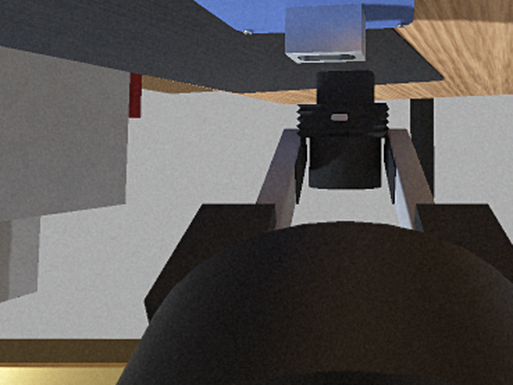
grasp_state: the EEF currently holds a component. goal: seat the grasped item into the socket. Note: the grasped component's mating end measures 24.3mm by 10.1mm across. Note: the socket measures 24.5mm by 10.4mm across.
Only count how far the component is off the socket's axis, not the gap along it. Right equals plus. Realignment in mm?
-8 mm
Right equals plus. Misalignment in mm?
8 mm
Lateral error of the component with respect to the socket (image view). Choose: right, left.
Right
